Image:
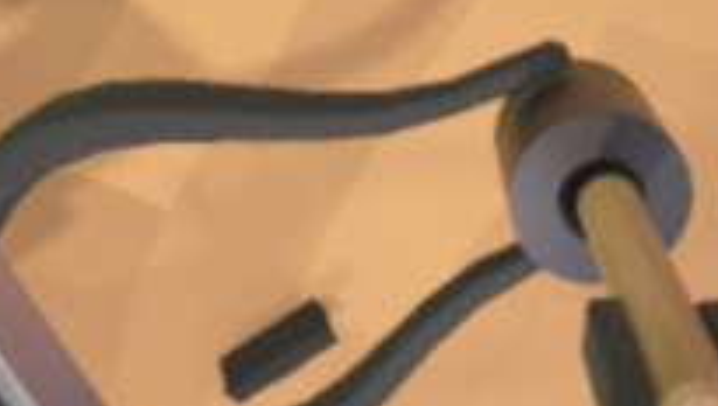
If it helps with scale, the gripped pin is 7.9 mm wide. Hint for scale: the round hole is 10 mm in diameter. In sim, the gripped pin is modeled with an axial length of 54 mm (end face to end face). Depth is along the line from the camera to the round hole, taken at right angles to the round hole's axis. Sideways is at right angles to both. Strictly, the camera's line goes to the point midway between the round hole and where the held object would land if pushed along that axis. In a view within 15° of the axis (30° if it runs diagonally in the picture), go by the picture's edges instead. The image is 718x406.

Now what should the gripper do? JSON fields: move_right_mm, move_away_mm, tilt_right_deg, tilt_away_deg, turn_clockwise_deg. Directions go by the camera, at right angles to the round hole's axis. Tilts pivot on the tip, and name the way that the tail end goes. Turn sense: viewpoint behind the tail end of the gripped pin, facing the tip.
{"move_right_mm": -0.6, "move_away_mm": -0.2, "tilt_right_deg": 0, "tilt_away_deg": 0, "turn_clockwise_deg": 0}
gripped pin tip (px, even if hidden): [607, 201]
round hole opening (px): [602, 200]
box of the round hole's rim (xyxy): [563, 164, 640, 236]
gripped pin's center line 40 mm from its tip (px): [670, 350]
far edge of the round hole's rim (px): [616, 233]
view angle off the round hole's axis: 23 degrees
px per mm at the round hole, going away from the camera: 7.2
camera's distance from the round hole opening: 15.2 cm
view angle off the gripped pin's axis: 23 degrees
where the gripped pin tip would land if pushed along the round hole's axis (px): [606, 200]
